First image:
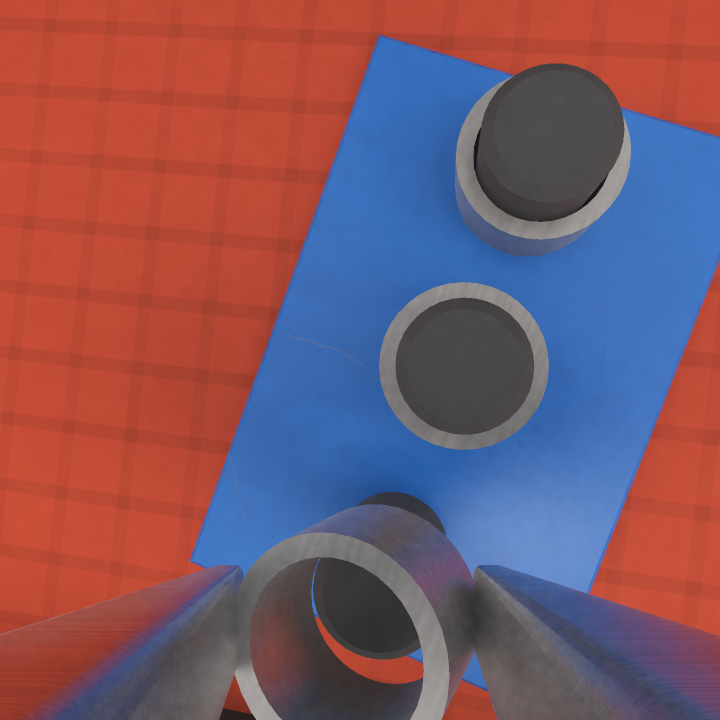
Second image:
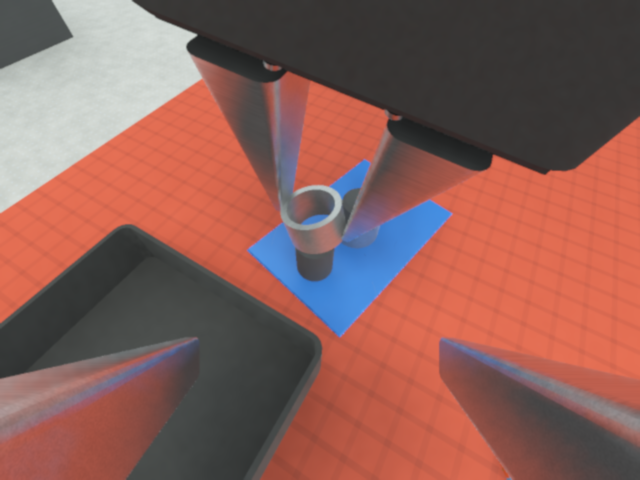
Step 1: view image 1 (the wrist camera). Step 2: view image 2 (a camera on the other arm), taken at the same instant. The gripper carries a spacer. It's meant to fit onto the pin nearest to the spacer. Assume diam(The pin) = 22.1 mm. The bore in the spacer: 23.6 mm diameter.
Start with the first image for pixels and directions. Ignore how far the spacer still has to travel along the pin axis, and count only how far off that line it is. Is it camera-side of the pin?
Yes.

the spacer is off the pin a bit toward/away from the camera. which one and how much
toward, 1.7 mm

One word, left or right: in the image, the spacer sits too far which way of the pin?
right

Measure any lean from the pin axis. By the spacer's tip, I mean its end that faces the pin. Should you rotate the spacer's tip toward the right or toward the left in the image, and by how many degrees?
Toward the left, 13°

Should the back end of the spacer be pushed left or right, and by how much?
Right, 13°

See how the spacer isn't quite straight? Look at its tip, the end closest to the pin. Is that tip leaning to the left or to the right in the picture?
Right
